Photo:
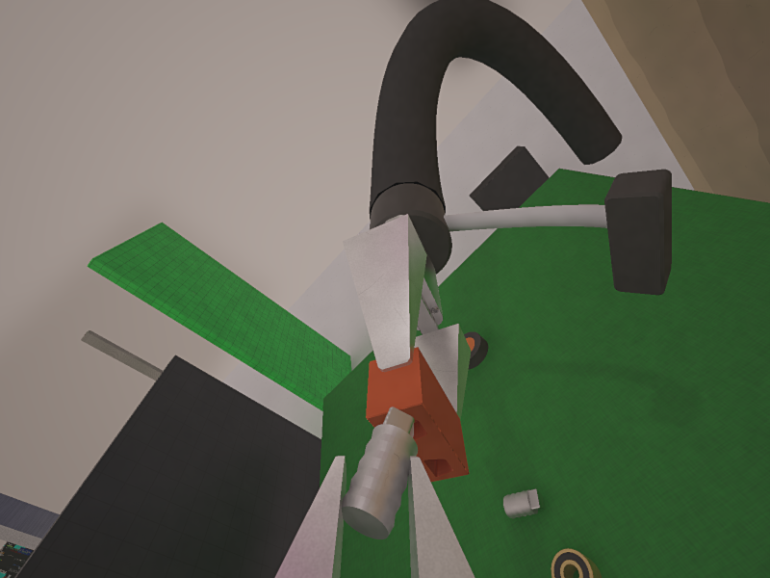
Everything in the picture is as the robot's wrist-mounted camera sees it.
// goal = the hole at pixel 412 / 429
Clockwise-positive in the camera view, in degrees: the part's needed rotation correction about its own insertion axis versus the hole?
-23.5°
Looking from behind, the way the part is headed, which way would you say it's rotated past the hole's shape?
Clockwise.
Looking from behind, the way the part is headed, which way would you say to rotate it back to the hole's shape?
Counterclockwise.
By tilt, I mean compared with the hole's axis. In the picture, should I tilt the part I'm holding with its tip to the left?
Yes
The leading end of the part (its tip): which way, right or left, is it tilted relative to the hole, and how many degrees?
Right, 20.2°
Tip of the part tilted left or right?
Right
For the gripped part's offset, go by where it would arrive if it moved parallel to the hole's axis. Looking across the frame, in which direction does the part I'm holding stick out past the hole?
To the left.
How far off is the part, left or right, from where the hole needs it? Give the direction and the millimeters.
4 mm left
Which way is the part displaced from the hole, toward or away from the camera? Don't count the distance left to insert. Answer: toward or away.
toward
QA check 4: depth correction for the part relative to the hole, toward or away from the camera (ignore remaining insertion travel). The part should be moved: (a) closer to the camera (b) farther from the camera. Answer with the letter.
b
